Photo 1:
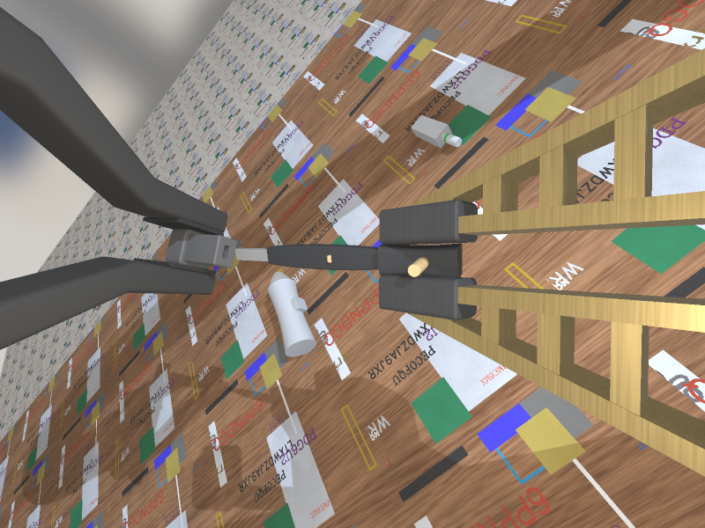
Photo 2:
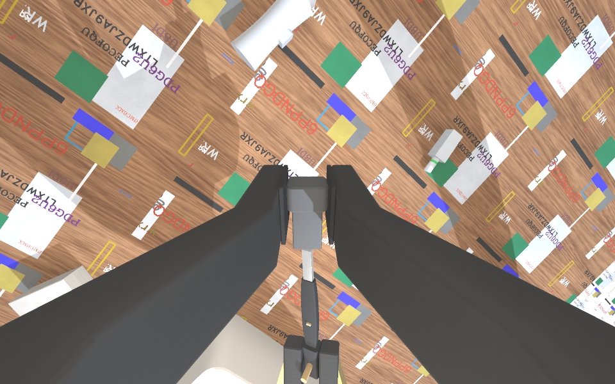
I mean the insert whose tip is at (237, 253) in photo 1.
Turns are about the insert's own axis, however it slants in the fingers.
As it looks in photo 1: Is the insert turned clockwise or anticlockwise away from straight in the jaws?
anticlockwise
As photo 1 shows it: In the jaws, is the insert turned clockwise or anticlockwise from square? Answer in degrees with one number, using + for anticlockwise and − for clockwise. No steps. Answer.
13.9
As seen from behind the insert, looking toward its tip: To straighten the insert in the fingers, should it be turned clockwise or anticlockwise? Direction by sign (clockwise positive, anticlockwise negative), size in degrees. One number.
13.9
